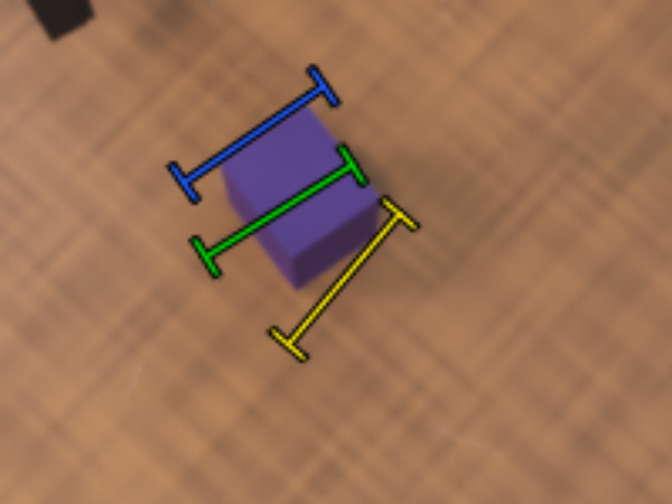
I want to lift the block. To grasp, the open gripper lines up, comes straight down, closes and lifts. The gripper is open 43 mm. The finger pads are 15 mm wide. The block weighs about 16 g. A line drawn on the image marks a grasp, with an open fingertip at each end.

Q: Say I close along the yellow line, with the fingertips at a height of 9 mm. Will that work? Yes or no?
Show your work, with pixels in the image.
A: Open fingertips: (288, 344) and (399, 213)
Way in: clear.
The fingers overlap it by 15 mm from their tips.
They meet a corner or a slope.
That's too steep for friction to hold.
Answer: No
